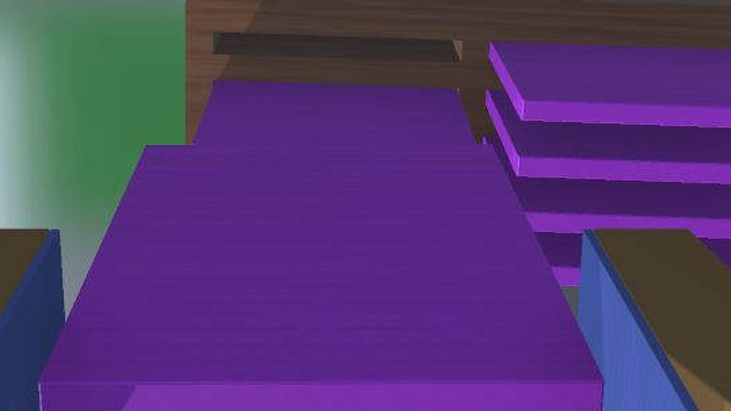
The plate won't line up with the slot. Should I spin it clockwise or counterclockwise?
Spin it 1.8° clockwise.
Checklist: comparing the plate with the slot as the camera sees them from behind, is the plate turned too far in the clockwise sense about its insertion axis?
No
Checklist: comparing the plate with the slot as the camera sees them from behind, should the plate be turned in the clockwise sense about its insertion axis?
Yes
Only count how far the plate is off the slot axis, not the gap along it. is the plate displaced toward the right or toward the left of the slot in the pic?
toward the left
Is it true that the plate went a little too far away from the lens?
No
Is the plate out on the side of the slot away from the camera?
No
